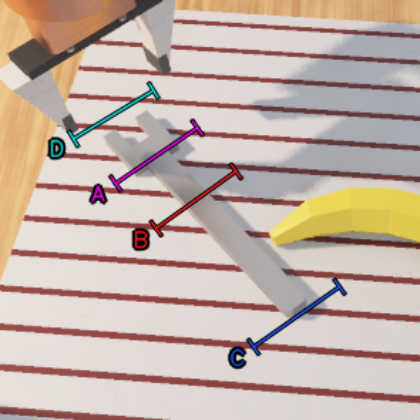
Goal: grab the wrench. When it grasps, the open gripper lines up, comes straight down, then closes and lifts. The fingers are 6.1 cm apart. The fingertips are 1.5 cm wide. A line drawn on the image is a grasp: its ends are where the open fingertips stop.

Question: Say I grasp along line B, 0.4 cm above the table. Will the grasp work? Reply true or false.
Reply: true
